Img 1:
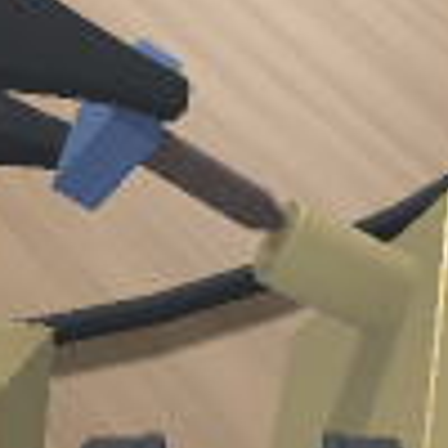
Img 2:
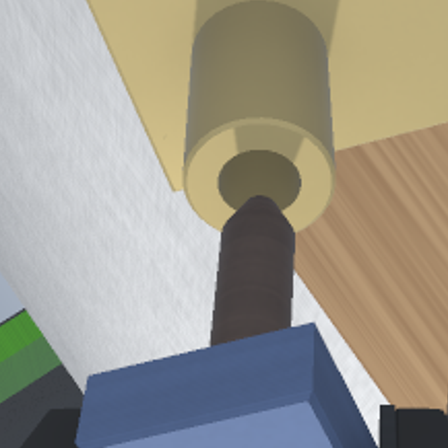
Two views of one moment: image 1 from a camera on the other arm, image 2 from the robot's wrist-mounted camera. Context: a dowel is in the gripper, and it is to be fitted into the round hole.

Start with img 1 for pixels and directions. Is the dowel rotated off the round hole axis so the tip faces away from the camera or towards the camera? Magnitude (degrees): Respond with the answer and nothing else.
Away, 1°
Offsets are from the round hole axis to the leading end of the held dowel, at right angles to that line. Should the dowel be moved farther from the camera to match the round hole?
No
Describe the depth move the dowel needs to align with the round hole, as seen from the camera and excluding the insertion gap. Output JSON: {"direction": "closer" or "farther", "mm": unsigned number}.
{"direction": "closer", "mm": 1.2}
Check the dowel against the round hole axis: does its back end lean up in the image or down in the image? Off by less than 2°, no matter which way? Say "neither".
Up
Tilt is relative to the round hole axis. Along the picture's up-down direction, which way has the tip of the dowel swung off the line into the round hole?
Downward
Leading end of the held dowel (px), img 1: [279, 223]
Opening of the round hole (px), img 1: [276, 238]
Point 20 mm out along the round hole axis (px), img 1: [159, 180]
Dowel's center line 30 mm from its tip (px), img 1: [110, 121]
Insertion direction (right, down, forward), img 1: [0.83, 0.44, 0.34]
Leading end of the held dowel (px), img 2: [260, 208]
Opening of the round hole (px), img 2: [259, 183]
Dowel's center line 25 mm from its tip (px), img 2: [244, 418]
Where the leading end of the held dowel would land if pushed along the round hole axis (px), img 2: [260, 206]
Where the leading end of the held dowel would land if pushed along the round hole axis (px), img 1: [281, 224]
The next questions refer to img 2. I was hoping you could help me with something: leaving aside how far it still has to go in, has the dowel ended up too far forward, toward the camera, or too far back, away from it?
back
